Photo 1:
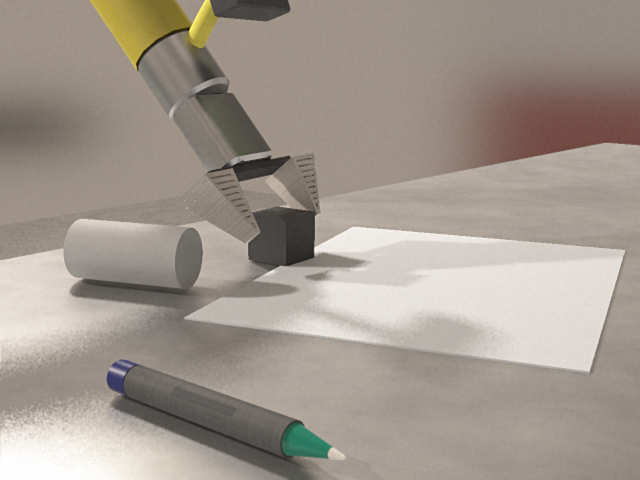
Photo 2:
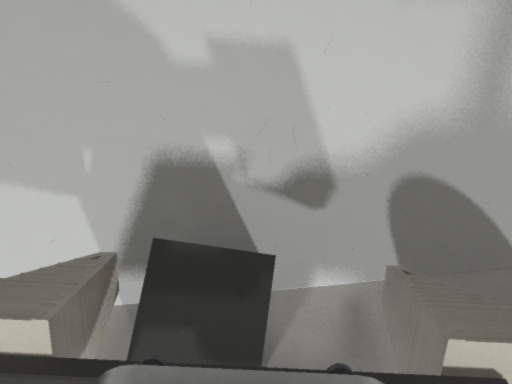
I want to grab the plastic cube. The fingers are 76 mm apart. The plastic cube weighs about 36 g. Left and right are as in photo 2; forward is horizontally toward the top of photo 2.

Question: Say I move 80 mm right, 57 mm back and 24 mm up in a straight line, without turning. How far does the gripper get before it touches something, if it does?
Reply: About 10 mm
